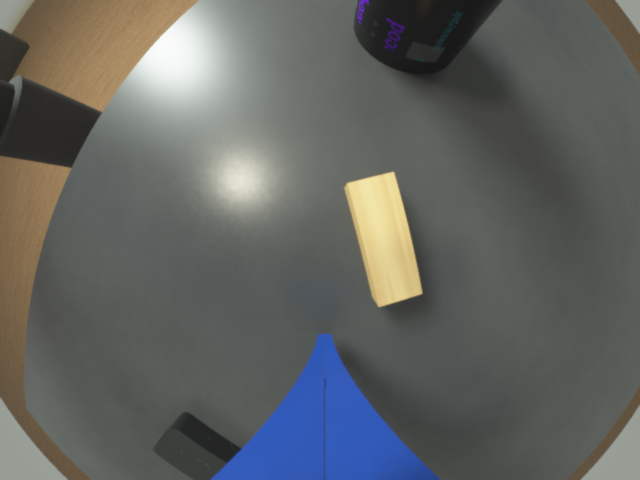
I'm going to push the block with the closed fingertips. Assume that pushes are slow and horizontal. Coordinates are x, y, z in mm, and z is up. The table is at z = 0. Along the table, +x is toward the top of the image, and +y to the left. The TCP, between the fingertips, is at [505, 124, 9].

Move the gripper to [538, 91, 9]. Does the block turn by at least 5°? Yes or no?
Yes
